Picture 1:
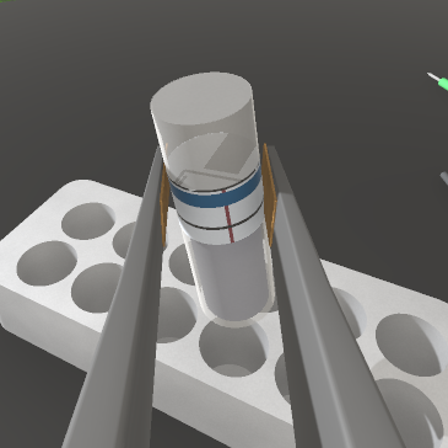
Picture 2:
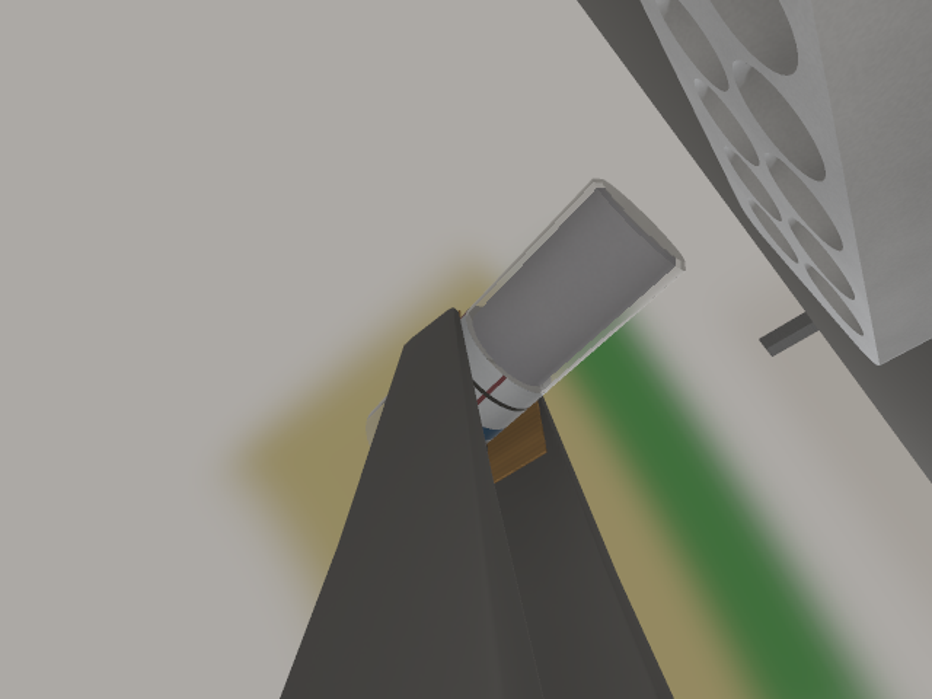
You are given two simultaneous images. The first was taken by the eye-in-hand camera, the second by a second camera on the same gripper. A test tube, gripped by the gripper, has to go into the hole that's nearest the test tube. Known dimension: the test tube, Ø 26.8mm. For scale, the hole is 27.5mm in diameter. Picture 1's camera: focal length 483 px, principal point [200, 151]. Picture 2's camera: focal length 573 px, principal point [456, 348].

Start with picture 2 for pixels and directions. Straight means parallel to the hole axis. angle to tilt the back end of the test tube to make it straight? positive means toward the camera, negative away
+4.1°

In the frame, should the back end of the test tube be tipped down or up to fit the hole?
up

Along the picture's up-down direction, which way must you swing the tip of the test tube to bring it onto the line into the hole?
Downward

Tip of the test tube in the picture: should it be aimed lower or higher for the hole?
lower
